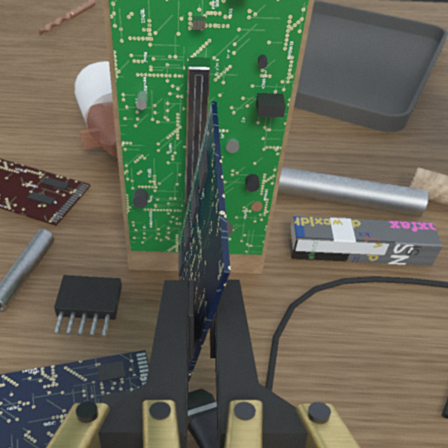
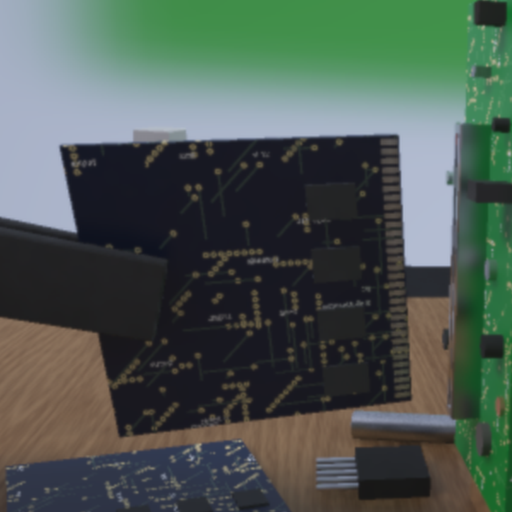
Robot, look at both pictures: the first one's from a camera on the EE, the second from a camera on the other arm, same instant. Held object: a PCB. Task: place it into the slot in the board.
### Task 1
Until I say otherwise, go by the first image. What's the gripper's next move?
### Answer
Swing the PCB's back end 2° left and 5° closer to the camera, pivoting on its leading end. Twist it 8° counterclockwise, as seen from its back end. Then slide it straight in.
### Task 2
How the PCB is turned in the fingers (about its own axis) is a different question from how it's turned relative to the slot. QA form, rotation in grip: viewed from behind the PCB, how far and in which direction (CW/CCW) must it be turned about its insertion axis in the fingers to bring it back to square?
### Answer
11° CCW
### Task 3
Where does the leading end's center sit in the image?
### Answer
(195, 181)
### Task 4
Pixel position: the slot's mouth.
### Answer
(195, 163)
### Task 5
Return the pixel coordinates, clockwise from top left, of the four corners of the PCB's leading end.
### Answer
(210, 103), (215, 104), (183, 241), (179, 240)
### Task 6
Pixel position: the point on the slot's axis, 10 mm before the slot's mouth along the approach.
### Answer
(195, 180)
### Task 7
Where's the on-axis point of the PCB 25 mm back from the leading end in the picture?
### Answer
(197, 235)
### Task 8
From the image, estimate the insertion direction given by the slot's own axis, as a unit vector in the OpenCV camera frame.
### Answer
[0.03, -0.77, 0.64]
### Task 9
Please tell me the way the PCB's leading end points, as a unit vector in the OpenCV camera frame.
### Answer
[-0.02, -0.83, 0.56]
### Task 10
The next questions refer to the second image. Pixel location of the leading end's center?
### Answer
(405, 275)
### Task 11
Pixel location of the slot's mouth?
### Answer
(452, 275)
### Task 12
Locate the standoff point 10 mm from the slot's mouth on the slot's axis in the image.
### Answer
(409, 275)
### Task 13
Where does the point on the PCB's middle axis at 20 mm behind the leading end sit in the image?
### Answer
(315, 282)
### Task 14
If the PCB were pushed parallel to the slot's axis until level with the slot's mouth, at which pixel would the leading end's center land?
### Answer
(452, 276)
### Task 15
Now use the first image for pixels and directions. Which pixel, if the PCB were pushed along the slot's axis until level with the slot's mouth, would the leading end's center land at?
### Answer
(195, 163)
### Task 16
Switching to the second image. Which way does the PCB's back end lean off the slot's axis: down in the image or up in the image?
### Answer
down
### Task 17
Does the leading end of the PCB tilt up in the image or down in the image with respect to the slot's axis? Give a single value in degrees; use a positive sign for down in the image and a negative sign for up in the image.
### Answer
-5
